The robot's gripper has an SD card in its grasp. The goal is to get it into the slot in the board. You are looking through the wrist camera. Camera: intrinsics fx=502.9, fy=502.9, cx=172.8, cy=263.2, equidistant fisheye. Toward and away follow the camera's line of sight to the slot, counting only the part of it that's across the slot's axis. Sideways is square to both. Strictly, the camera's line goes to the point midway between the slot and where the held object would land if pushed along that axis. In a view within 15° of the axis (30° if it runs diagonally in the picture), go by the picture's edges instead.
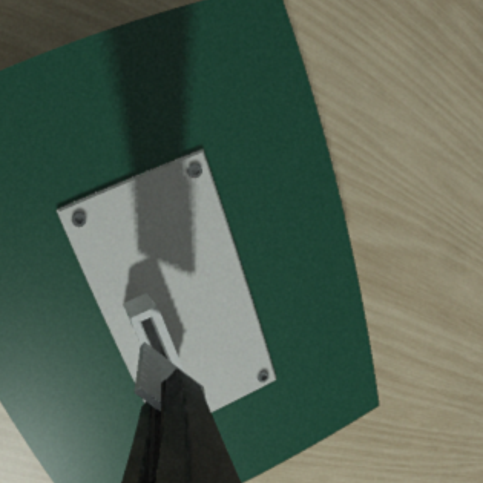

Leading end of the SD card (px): (172, 366)
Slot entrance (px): (160, 351)
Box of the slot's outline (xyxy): [140, 316, 179, 384]
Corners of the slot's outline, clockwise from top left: (140, 322), (152, 316), (179, 379), (168, 384)
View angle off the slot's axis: 30°
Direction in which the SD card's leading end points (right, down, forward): [-0.01, -0.21, 0.98]
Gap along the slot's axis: 12.8 mm
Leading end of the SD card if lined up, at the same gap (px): (171, 369)
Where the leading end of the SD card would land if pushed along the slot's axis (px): (161, 349)
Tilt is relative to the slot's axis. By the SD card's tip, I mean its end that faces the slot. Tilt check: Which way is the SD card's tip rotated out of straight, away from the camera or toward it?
The tip is rotated 11° away from the camera.
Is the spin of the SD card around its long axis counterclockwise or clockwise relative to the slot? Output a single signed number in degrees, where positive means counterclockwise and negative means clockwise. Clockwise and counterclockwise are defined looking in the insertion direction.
29
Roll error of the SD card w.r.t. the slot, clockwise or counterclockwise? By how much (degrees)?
Counterclockwise, 29°
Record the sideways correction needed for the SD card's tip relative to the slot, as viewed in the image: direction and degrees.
Left, 11°
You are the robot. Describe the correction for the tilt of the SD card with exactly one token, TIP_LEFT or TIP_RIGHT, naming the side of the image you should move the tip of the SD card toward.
TIP_LEFT
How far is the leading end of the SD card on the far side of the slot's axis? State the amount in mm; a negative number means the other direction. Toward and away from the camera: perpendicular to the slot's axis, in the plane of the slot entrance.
-0.6
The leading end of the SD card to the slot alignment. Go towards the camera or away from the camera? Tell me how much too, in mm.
Away, 0.6 mm
